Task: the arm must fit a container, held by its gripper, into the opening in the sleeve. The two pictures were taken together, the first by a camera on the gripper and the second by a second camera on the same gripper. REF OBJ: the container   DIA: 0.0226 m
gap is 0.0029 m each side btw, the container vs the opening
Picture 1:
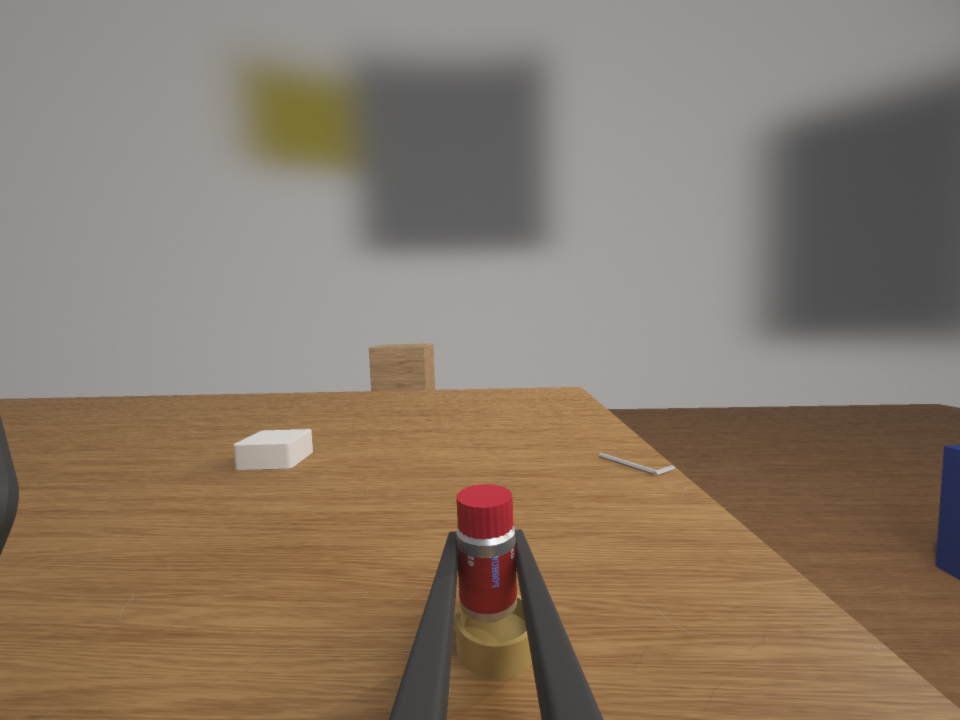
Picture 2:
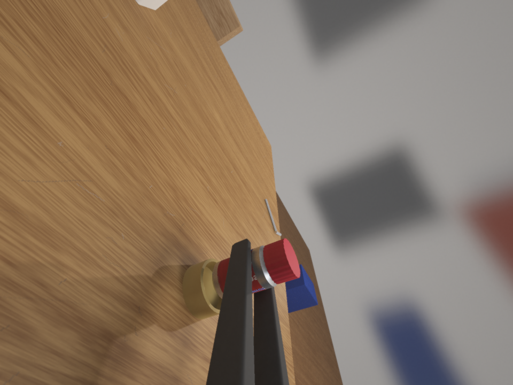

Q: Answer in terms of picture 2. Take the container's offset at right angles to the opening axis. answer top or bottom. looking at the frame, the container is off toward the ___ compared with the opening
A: top

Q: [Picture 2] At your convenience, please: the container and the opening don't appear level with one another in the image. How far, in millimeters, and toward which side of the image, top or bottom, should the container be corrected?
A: Toward the bottom, 1 mm

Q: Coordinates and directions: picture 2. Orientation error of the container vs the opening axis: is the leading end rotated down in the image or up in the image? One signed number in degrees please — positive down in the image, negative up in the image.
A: -1

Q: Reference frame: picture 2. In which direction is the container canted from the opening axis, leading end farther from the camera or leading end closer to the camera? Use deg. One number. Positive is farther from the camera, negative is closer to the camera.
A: 1

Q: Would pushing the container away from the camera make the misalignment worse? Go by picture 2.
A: No

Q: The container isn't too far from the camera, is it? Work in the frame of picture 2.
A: No, it isn't.
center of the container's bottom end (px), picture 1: x=488, y=605
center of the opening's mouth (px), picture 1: x=496, y=615
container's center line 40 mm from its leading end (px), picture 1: x=484, y=508
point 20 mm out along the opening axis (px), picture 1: x=494, y=567
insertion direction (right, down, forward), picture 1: [0.03, 1.00, 0.09]
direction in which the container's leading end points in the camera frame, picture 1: [0.04, 0.99, 0.11]
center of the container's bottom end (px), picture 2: x=221, y=281
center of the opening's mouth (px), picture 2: x=217, y=284
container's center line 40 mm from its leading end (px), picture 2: x=282, y=260
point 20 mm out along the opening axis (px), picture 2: x=245, y=274
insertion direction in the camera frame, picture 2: [-0.88, 0.40, 0.26]
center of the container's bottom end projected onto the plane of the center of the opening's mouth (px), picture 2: x=214, y=283
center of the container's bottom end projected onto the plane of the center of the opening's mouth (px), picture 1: x=488, y=618
